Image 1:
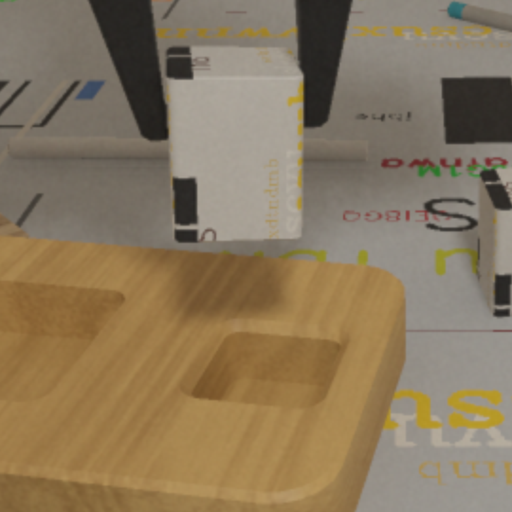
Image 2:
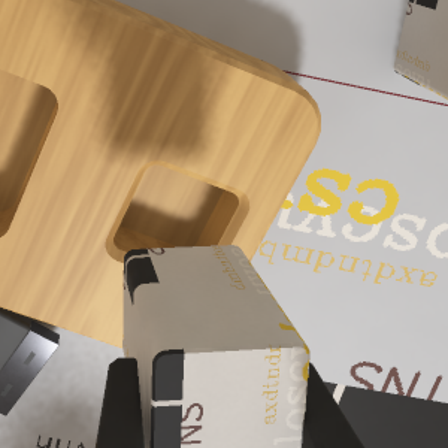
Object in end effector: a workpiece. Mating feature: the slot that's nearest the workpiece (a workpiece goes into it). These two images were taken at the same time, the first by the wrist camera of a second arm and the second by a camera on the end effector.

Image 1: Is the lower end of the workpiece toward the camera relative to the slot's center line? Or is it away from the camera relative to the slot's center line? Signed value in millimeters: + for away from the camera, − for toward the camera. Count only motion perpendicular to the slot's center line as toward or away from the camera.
1.8

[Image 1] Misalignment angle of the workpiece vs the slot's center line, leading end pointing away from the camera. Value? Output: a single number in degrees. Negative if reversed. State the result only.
-5

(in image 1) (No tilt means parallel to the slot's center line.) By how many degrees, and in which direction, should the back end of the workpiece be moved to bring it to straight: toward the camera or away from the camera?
5°, toward the camera

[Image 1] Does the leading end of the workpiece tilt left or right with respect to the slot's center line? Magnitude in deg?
left, 4°

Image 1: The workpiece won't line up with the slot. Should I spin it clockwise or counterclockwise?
Spin it 22° clockwise.

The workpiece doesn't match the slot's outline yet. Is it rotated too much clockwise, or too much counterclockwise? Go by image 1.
It's rotated too much counterclockwise.

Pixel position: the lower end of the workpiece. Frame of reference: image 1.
[234, 218]

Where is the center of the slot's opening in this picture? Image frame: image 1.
[267, 360]

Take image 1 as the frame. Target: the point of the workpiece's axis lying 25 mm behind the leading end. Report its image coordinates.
[232, 81]

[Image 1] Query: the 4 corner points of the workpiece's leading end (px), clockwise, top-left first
[174, 199], [287, 196], [300, 239], [175, 243]

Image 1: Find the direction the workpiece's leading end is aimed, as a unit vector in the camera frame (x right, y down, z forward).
[-0.05, 0.91, 0.40]

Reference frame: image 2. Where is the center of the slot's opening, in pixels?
[176, 226]

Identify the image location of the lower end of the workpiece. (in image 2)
[181, 300]

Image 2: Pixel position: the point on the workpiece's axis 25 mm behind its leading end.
[222, 399]

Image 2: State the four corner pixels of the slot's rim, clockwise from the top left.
[150, 165], [245, 200], [201, 283], [109, 250]

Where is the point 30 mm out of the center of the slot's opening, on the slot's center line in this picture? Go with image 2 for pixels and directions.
[199, 310]

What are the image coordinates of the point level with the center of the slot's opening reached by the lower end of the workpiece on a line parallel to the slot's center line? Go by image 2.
[162, 218]

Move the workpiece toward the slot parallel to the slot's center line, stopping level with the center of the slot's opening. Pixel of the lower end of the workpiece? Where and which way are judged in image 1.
[248, 357]
